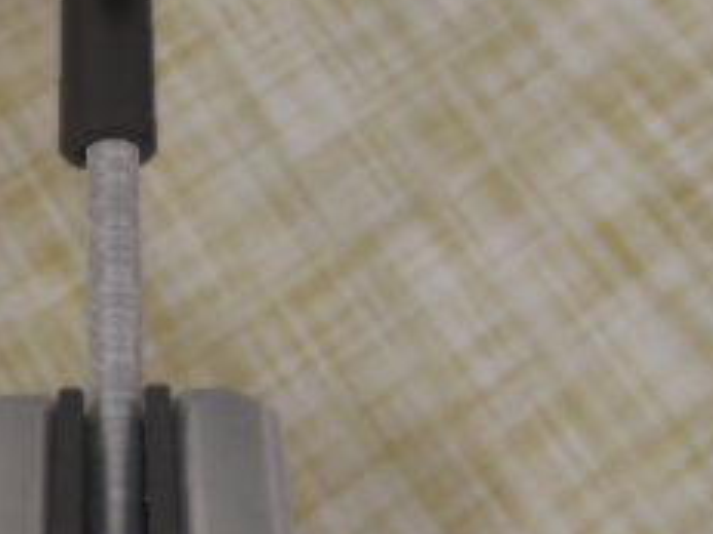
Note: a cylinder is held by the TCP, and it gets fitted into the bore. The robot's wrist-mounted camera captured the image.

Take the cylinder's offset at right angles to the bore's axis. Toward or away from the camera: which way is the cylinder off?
Toward the camera
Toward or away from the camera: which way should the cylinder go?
Away from the camera
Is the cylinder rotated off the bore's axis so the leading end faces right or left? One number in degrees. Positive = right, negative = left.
0.0
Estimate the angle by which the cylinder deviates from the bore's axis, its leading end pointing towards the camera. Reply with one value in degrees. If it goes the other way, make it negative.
0.0
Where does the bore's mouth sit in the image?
(108, 154)
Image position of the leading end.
(112, 151)
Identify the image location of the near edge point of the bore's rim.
(108, 140)
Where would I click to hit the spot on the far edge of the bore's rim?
(108, 166)
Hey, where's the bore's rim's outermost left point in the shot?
(78, 154)
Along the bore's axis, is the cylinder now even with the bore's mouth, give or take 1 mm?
No
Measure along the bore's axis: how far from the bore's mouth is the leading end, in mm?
3.5 mm
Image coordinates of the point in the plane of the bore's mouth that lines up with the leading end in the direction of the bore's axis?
(111, 109)
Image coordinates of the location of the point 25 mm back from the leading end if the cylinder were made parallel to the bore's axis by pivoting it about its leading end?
(116, 504)
